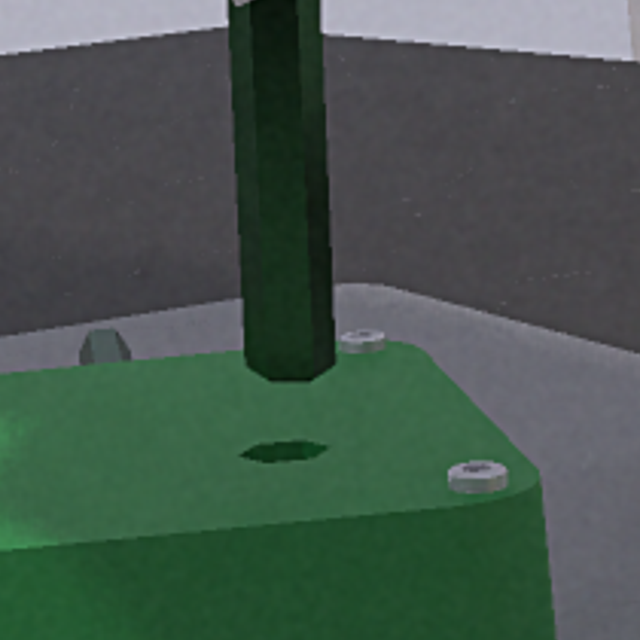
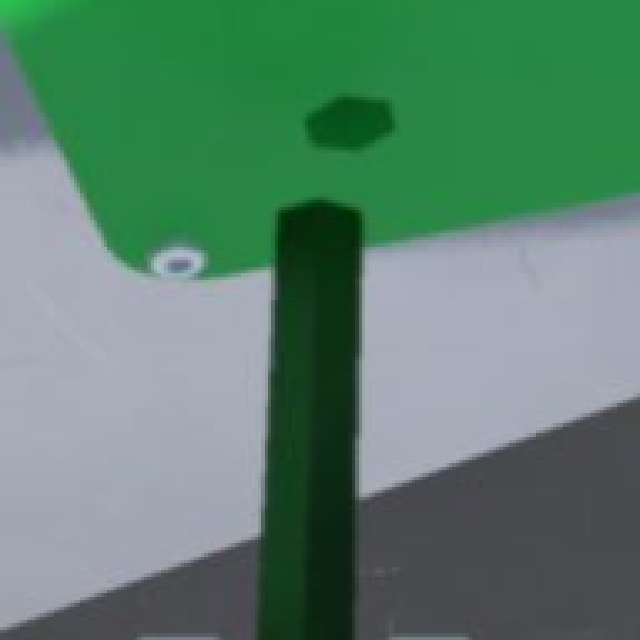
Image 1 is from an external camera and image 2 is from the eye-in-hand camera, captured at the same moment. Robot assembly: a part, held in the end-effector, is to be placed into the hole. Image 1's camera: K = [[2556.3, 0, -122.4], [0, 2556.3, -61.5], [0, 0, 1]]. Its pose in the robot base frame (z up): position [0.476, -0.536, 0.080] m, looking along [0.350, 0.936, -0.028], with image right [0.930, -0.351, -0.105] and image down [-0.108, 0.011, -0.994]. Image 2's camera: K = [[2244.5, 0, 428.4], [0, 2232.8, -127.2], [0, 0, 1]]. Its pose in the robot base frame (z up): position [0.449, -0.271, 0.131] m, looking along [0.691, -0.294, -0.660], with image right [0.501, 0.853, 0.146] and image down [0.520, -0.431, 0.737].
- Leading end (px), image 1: (290, 370)
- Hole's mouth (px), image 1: (284, 451)
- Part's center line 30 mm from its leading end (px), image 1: (275, 29)
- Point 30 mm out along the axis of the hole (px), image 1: (249, 110)
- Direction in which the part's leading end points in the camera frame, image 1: [0.07, 0.98, 0.18]
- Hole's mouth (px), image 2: (350, 124)
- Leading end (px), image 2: (320, 218)
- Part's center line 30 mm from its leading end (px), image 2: (307, 589)
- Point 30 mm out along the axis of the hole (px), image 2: (401, 459)
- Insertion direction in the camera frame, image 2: [-0.15, -0.74, 0.66]
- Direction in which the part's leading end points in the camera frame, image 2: [0.00, -0.78, 0.62]
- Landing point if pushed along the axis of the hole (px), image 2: (309, 138)
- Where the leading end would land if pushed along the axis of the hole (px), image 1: (299, 460)
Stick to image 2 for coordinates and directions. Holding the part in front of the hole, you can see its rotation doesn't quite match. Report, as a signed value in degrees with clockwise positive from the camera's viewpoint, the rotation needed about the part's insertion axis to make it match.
-7.9 degrees
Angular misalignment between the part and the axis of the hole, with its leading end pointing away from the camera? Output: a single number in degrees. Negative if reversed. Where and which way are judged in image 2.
-2.8
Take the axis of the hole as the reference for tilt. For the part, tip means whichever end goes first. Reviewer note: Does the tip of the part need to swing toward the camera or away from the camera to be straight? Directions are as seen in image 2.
The tip needs to swing 2.8° away from the camera.
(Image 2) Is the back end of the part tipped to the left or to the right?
left
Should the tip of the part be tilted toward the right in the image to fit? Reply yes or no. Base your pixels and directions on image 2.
no
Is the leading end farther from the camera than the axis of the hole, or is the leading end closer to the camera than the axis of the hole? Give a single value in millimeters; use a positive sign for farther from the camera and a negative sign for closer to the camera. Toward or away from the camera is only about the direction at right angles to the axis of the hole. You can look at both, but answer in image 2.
1
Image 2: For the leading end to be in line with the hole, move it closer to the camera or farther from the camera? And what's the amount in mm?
Closer, 1 mm
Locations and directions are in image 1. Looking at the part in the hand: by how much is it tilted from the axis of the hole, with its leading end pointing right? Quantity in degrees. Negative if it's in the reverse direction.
-3.0
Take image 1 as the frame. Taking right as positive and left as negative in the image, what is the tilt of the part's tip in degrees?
-3.0°
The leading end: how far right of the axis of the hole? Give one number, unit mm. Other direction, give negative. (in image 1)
1
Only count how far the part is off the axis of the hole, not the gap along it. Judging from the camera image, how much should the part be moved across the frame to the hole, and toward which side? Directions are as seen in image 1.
1 mm toward the left
